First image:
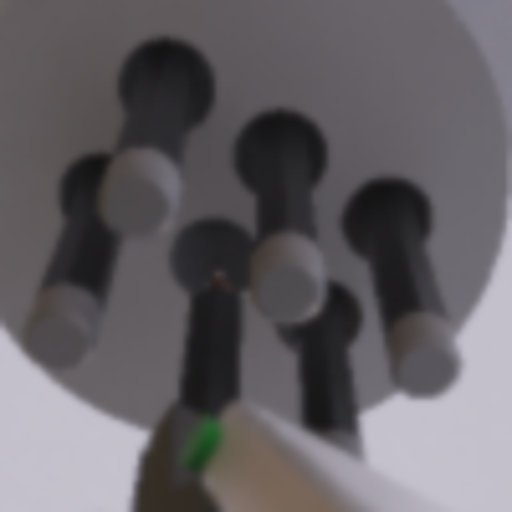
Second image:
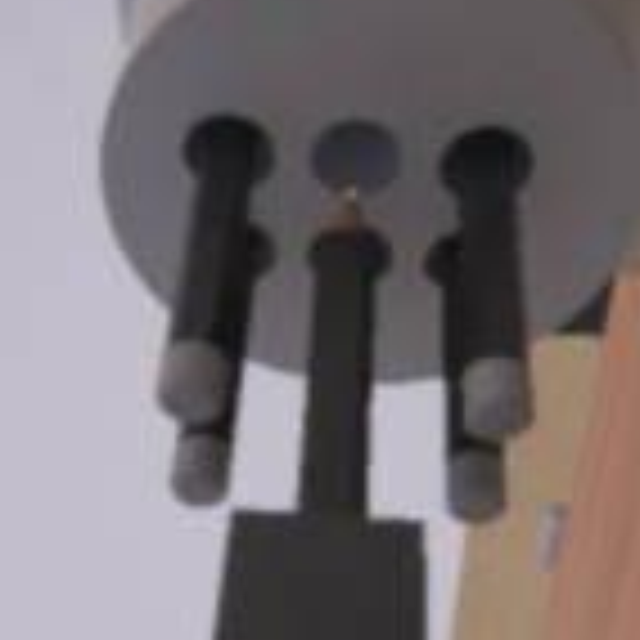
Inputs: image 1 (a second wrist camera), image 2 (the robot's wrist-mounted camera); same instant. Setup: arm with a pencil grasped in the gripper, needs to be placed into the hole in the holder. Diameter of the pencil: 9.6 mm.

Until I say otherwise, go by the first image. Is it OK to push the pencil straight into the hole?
Yes. It's lined up and straight, so guide it straight in.
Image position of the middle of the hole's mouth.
(214, 260)
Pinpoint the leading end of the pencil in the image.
(218, 276)
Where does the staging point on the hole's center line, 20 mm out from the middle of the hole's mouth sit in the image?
(211, 308)
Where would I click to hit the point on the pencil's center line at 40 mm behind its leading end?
(210, 388)
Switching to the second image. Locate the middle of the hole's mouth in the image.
(356, 160)
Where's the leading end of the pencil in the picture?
(350, 190)
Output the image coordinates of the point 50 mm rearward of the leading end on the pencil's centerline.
(336, 425)
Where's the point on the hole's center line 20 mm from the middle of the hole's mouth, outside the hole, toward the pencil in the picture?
(352, 240)
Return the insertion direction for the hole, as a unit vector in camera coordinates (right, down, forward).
[0.07, -0.82, 0.57]
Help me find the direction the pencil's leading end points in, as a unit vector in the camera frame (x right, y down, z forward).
[0.07, -0.82, 0.57]
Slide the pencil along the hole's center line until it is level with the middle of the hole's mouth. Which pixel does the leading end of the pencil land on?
(352, 162)
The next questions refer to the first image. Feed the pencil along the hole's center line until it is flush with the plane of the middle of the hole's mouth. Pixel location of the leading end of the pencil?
(219, 260)
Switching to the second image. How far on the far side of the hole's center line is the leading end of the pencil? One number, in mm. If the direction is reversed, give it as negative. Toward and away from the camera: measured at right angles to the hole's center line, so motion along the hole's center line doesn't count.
0.6
